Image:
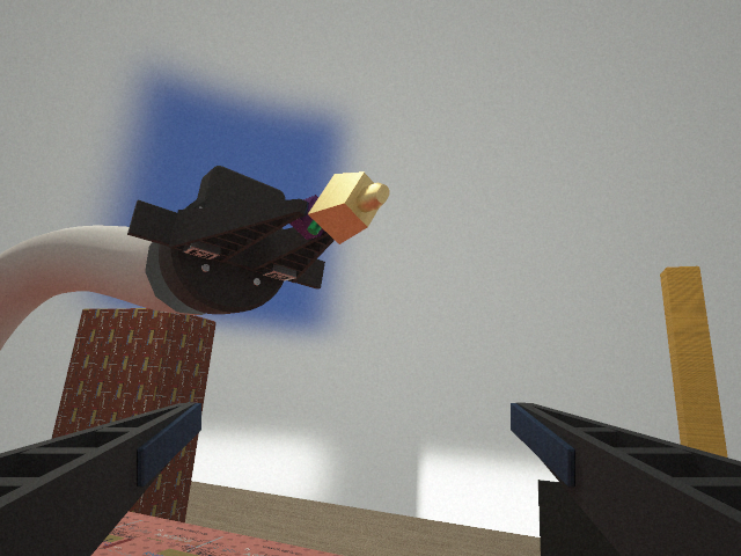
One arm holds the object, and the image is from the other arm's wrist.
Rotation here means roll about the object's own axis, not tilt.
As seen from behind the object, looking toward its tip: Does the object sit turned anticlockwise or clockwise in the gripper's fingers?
Anticlockwise
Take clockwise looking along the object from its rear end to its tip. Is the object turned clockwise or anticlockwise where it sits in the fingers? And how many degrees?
Anticlockwise, 22°
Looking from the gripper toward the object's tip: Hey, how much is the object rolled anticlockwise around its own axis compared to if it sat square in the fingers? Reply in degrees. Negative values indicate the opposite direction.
22
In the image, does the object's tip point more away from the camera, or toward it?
Toward
